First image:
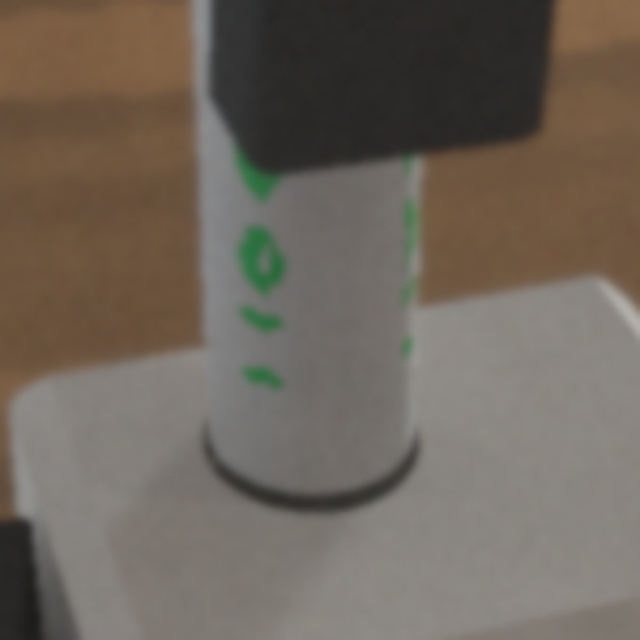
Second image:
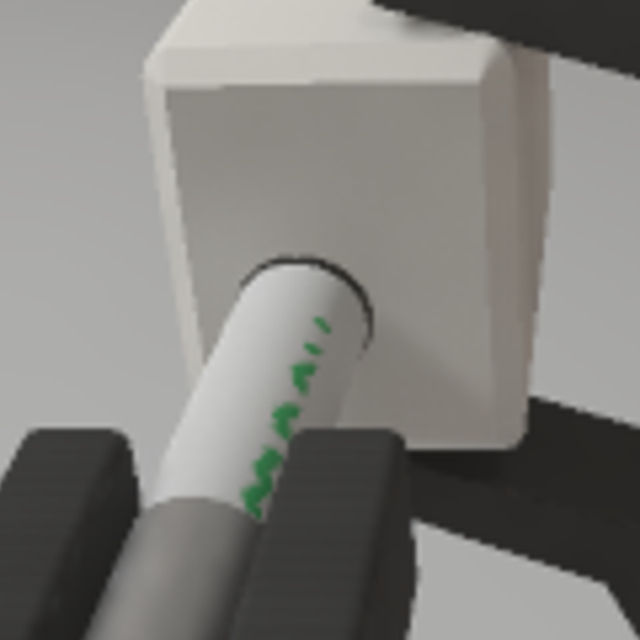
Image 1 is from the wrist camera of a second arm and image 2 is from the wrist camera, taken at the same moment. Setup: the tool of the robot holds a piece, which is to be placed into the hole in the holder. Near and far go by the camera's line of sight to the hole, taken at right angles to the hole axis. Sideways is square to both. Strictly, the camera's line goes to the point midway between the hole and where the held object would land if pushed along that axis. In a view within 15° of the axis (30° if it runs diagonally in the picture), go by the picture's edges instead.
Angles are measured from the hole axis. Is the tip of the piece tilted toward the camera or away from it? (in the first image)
toward

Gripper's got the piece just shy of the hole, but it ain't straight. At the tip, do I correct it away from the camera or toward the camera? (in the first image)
Away
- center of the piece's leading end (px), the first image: [310, 432]
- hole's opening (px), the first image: [310, 438]
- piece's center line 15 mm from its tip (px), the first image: [308, 186]
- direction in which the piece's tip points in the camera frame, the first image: [0.07, 0.88, 0.46]
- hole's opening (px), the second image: [303, 317]
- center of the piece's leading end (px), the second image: [302, 319]
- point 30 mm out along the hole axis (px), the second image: [226, 560]
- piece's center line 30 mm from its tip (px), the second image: [205, 563]
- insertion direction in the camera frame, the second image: [-0.02, -0.61, 0.79]
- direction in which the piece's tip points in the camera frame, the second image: [0.02, -0.61, 0.79]
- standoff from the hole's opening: 0.000 m
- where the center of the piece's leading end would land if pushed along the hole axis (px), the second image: [303, 317]
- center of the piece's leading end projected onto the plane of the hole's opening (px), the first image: [310, 438]

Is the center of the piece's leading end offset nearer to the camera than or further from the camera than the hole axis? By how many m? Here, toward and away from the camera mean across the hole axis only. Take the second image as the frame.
0.000 m
